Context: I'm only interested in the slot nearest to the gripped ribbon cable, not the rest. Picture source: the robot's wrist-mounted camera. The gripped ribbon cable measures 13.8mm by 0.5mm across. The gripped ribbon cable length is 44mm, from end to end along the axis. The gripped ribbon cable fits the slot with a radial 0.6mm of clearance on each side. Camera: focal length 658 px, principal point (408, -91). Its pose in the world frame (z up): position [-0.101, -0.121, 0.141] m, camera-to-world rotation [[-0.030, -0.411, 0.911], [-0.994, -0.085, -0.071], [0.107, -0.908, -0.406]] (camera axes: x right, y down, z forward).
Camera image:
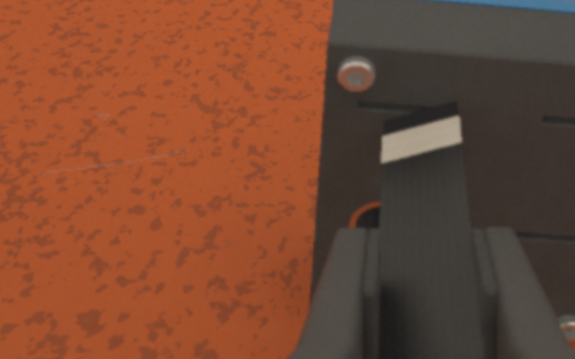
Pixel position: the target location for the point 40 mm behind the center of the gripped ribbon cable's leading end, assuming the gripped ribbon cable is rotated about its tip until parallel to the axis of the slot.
(427, 334)

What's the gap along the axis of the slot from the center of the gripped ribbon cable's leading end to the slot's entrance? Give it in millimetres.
0.1 mm

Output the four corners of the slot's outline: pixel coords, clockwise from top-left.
(357, 101), (440, 108), (439, 115), (356, 108)

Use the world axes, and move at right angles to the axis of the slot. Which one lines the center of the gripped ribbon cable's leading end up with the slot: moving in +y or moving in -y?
+y

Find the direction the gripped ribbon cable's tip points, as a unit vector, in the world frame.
[1.00, -0.02, 0.00]

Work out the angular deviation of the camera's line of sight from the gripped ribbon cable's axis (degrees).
41°

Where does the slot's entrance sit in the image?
(398, 108)

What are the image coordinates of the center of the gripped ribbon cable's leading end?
(420, 111)

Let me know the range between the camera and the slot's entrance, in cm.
12.3 cm

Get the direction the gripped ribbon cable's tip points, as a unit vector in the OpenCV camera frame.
[-0.01, -0.41, 0.91]

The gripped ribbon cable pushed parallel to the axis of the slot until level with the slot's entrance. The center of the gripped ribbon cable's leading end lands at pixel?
(420, 110)

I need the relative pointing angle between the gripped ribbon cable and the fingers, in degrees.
24°

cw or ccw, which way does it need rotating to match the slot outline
cw

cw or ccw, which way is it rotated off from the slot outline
ccw

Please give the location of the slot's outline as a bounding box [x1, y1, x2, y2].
[356, 101, 440, 115]

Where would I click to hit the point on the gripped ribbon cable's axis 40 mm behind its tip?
(427, 334)

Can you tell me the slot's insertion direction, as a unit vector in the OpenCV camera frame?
[-0.01, -0.41, 0.91]

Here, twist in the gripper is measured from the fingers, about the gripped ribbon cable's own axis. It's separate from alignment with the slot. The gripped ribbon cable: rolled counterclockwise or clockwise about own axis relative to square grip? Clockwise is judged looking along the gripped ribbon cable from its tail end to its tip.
Counterclockwise

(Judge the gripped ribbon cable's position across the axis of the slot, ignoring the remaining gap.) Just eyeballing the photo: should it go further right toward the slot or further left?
It should go further left.

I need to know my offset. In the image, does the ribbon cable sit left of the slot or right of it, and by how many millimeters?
Right of it, 3.8 mm

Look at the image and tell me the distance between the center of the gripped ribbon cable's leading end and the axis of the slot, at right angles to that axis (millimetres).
3.8 mm
